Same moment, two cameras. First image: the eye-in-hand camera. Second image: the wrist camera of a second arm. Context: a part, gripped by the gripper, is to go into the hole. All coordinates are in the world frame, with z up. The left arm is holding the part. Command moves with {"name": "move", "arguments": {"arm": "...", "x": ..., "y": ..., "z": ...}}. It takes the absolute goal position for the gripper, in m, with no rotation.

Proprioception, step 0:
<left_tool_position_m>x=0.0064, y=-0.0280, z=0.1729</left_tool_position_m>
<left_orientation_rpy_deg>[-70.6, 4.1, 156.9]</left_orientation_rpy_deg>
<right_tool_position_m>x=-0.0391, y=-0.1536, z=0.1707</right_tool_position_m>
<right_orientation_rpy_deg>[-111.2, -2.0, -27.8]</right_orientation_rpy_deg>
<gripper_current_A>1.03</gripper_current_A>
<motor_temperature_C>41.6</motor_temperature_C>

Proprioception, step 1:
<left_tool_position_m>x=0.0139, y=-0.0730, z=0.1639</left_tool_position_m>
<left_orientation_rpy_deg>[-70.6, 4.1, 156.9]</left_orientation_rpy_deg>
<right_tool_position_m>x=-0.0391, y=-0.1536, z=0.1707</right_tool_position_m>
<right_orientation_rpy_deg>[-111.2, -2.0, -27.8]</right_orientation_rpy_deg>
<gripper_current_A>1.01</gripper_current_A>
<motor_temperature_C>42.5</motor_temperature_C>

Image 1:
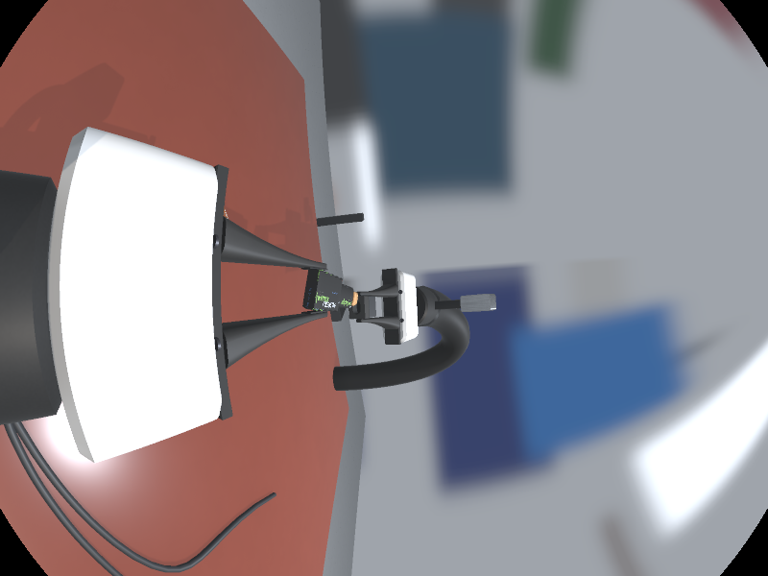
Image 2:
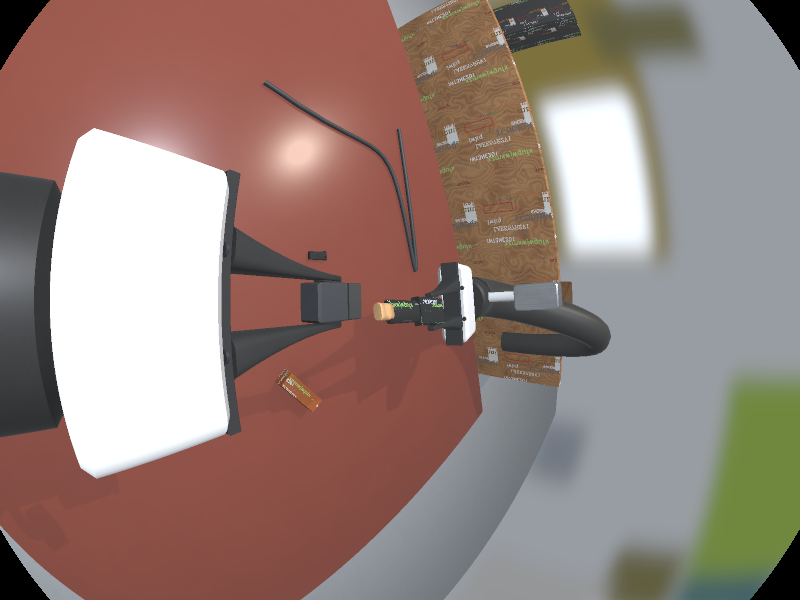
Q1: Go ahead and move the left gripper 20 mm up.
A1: {"name": "move", "arguments": {"arm": "left", "x": 0.0139, "y": -0.0730, "z": 0.1839}}
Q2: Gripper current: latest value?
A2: 1.01 A
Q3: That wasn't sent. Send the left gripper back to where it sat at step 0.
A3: {"name": "move", "arguments": {"arm": "left", "x": 0.0064, "y": -0.0280, "z": 0.1729}}
